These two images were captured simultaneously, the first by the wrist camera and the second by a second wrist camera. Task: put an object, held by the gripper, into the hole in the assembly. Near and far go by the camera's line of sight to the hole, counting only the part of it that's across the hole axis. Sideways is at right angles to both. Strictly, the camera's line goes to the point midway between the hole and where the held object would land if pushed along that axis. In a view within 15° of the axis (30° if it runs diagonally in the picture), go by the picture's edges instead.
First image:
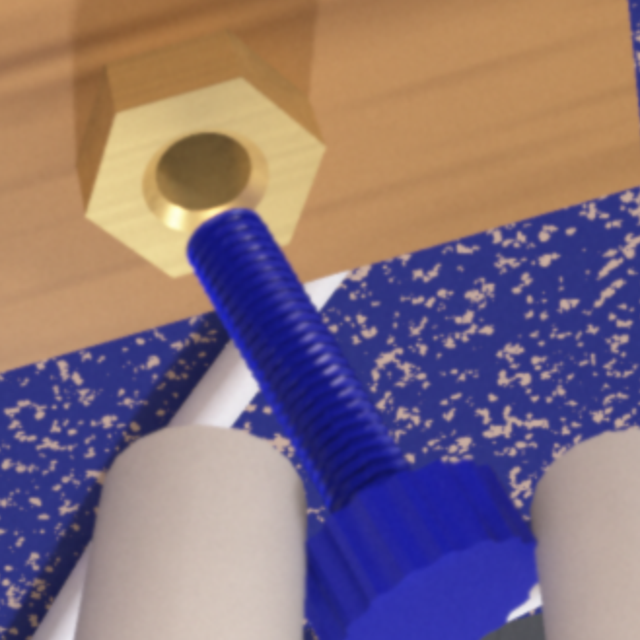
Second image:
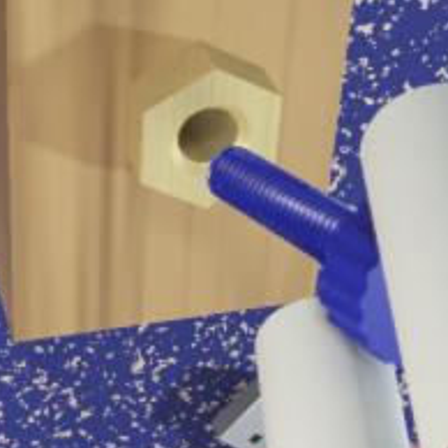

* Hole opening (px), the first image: [206, 181]
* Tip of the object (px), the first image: [223, 236]
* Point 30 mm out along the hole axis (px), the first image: [286, 482]
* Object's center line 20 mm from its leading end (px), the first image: [353, 460]
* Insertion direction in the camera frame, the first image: [-0.23, -0.66, 0.71]
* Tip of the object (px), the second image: [229, 171]
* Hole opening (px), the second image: [211, 140]
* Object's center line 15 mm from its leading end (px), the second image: [313, 222]
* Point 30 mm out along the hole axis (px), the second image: [308, 315]
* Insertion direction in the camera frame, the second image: [-0.22, -0.58, 0.79]
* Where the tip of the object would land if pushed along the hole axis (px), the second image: [211, 139]
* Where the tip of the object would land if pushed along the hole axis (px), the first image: [208, 181]
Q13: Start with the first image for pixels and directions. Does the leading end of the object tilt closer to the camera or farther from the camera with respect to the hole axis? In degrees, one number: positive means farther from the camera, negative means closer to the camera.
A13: -14
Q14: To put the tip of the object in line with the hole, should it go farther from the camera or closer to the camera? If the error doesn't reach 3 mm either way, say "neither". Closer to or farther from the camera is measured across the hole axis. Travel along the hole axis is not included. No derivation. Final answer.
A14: neither
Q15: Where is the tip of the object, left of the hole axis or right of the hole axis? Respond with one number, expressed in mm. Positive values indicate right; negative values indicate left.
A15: +0.2
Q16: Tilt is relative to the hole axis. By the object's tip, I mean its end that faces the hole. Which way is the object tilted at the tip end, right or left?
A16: Left
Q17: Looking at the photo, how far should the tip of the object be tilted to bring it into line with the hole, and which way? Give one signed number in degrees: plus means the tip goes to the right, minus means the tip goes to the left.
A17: 12°
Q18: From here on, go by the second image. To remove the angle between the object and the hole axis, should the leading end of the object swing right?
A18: Yes
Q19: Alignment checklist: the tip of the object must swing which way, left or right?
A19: right
